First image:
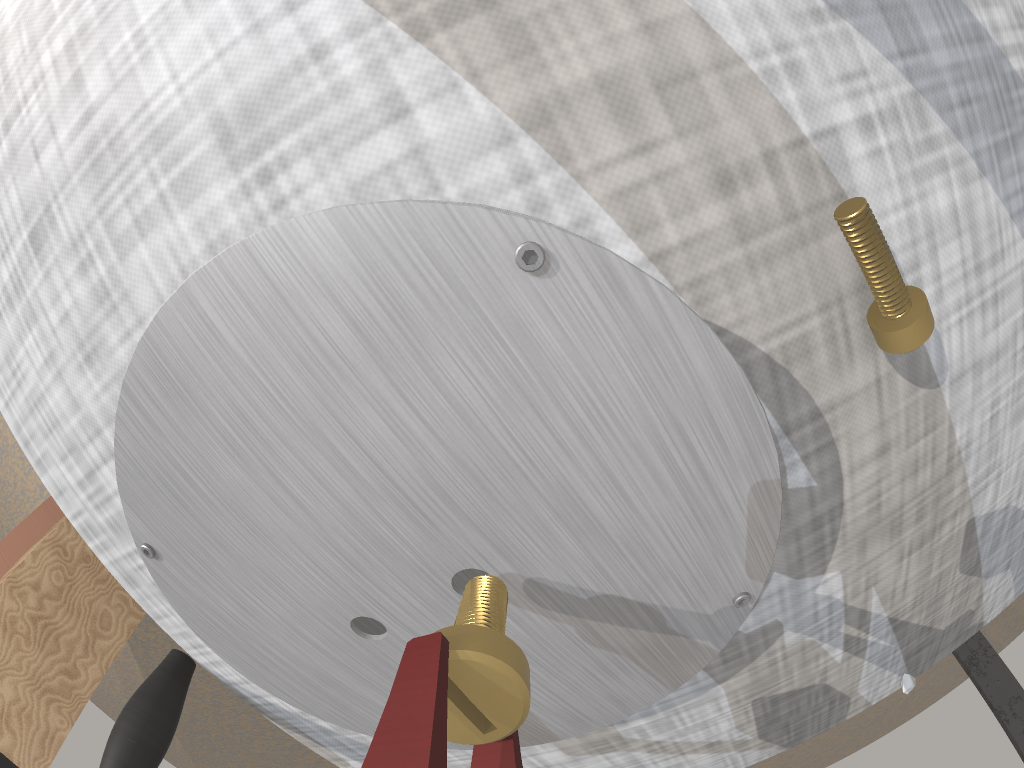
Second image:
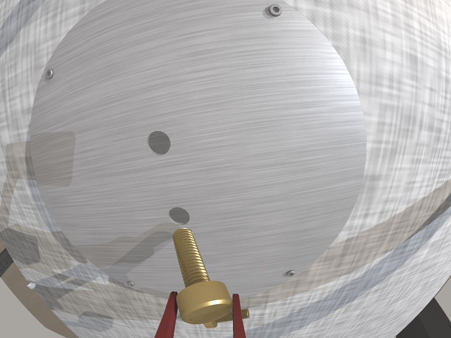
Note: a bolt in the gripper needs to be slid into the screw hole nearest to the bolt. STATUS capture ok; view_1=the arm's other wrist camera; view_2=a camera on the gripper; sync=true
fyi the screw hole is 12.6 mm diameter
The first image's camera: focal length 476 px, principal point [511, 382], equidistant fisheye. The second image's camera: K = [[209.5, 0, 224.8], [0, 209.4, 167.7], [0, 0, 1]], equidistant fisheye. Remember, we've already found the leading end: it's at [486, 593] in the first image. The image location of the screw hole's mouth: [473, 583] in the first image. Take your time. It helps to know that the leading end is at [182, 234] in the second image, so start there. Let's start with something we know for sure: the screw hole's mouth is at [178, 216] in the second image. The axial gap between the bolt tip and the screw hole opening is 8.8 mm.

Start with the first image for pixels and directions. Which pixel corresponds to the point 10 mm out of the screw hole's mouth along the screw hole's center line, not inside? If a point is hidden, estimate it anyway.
[470, 609]
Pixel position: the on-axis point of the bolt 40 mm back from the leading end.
[470, 677]
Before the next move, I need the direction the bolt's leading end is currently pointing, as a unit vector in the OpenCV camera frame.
[0.03, 0.00, 1.00]
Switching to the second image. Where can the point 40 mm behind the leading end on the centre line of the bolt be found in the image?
[202, 297]
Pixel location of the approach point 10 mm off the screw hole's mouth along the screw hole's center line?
[175, 226]
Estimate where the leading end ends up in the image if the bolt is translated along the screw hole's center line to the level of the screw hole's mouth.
[185, 225]
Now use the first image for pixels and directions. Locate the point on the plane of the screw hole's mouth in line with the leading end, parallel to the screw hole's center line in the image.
[487, 570]
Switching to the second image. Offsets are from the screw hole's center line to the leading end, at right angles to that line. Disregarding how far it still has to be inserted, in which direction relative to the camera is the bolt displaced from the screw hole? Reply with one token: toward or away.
away
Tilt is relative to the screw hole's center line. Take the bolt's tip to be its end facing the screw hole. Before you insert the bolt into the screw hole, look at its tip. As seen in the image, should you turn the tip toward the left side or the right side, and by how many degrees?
The right side, 22 degrees
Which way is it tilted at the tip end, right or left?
left
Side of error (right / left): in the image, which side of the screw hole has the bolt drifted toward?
Right
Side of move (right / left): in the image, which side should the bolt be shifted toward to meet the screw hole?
Left
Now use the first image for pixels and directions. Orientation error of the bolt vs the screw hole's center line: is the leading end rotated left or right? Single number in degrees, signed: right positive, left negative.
4
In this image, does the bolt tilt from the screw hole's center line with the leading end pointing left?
No
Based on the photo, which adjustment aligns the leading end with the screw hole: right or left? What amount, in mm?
Left, 4 mm
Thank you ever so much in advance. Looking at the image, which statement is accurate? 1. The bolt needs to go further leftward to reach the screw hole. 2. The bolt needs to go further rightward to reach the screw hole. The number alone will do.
1
